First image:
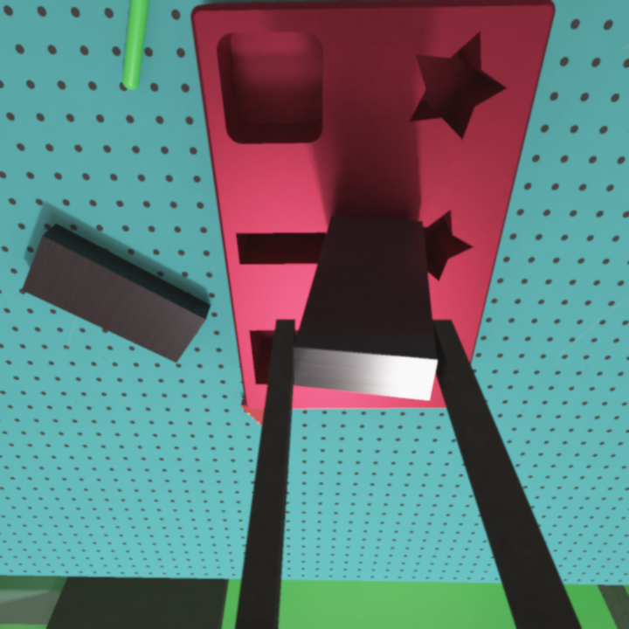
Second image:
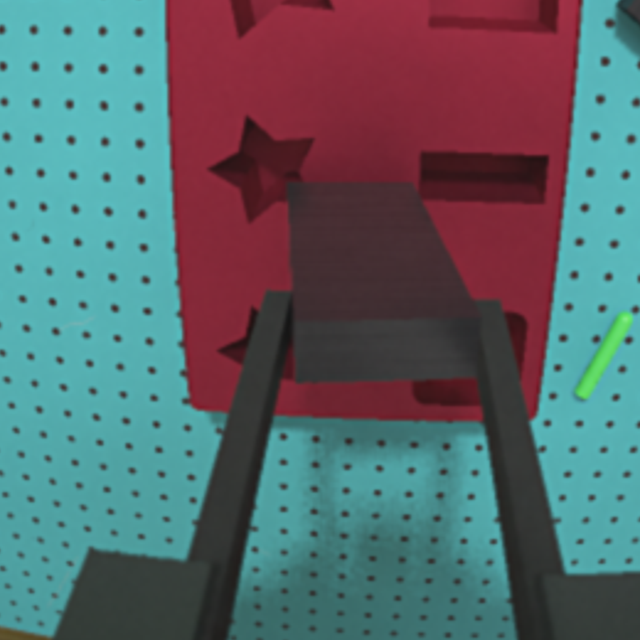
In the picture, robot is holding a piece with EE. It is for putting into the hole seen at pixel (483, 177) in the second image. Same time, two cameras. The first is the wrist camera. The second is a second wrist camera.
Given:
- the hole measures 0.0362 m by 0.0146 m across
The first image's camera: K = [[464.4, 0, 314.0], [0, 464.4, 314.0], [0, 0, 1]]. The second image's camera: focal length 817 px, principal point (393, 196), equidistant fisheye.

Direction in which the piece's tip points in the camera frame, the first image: [0.15, -0.57, 0.81]

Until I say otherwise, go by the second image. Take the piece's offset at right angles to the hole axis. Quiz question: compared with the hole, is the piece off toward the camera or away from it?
Away from it

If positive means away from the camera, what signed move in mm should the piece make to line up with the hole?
-3.2 mm
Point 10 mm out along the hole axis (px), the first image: (280, 260)
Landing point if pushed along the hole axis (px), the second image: (349, 200)

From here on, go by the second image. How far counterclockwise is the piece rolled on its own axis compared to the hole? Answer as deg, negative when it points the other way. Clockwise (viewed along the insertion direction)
-0.7

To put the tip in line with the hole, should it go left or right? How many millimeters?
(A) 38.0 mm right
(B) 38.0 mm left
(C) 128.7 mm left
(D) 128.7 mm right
A

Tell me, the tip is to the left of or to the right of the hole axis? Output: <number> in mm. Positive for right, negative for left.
-38.0
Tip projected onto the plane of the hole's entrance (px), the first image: (374, 230)
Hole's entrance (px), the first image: (281, 248)
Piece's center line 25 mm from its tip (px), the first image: (372, 265)
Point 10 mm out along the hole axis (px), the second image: (487, 189)
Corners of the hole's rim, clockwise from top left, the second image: (420, 150), (549, 155), (544, 204), (418, 200)
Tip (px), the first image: (375, 234)
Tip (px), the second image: (349, 204)

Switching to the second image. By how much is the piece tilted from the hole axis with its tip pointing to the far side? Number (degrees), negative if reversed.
-0.9

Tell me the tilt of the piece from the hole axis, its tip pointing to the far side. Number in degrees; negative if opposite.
-0.9
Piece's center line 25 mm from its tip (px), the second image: (358, 238)
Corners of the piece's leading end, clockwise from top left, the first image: (331, 215), (422, 221), (418, 252), (330, 246)

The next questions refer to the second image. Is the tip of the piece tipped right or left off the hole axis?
Left

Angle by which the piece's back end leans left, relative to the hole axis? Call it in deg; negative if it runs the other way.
-7.9

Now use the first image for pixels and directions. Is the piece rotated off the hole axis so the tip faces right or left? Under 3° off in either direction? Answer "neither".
Right

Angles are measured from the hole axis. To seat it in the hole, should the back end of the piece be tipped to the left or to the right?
right
